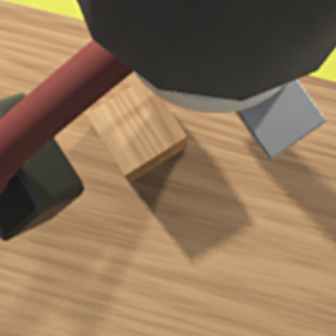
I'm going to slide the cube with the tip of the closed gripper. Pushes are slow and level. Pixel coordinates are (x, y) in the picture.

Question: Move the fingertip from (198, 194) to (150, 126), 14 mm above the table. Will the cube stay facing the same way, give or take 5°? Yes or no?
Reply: No
